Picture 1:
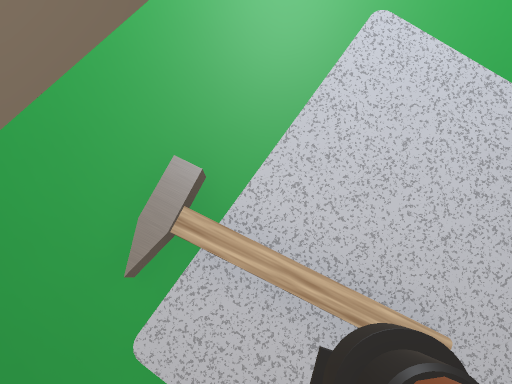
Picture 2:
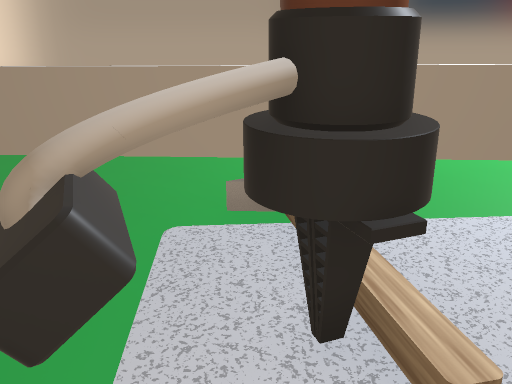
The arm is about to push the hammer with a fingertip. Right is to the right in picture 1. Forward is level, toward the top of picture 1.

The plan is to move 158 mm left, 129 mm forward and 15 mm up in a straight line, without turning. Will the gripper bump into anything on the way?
Yes.
